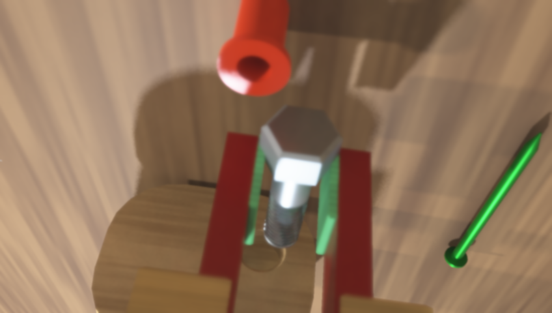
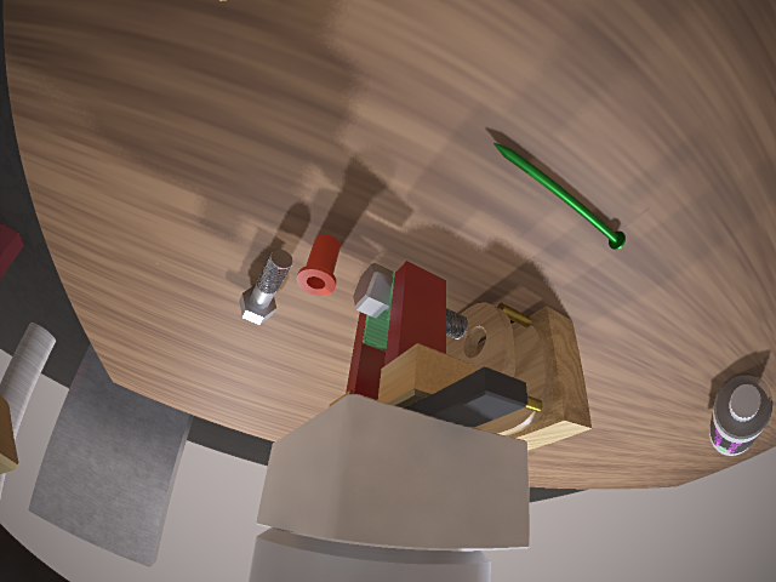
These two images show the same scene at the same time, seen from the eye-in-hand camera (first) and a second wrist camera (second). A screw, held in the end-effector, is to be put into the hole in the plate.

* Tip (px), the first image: [281, 233]
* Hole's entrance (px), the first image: [261, 250]
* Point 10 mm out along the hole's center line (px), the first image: [264, 232]
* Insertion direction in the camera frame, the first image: [-0.10, 0.62, 0.78]
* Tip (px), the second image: [460, 328]
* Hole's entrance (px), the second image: [474, 341]
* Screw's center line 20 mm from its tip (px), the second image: [418, 309]
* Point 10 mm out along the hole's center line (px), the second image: [456, 333]
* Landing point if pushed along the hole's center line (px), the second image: [482, 337]
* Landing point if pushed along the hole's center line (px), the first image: [276, 253]

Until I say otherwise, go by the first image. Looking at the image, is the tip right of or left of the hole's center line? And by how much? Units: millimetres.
5 mm right

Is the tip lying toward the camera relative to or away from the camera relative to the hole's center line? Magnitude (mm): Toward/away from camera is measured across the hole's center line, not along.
0 mm

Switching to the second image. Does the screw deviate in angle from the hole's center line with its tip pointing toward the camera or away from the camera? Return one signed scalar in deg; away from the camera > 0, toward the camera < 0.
0.0
